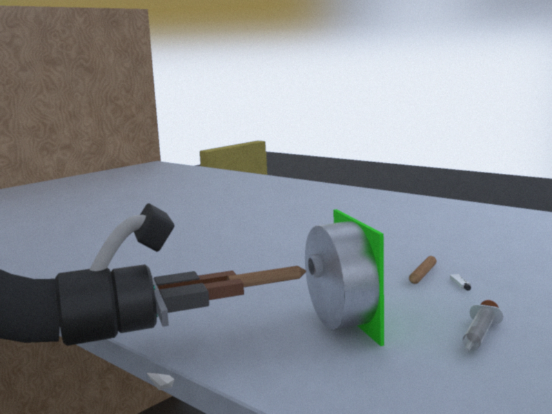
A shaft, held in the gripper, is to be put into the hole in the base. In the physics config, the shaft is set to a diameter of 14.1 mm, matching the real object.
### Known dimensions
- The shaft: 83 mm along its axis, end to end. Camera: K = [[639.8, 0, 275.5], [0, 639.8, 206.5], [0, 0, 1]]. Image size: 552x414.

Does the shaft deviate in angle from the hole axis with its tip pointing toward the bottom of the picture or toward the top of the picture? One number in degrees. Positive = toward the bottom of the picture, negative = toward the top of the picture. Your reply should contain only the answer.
0

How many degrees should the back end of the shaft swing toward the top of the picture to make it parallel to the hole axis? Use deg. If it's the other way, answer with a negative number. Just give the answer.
0

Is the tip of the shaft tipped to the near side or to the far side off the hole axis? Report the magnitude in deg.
0°

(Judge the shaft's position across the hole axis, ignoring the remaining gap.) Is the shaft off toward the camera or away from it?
away

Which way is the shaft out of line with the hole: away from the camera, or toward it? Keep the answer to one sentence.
It is out of line away from the camera.

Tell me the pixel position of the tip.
(305, 271)

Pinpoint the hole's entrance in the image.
(311, 266)

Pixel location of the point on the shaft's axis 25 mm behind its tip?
(283, 274)

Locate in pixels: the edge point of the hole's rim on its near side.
(314, 266)

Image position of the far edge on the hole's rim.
(308, 266)

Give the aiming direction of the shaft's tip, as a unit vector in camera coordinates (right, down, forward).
[0.95, -0.11, 0.29]

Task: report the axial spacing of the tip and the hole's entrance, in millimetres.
2

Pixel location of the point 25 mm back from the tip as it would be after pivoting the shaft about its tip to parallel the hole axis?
(283, 274)

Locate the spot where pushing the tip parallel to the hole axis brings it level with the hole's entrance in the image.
(307, 270)

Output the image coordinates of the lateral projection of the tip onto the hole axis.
(309, 266)
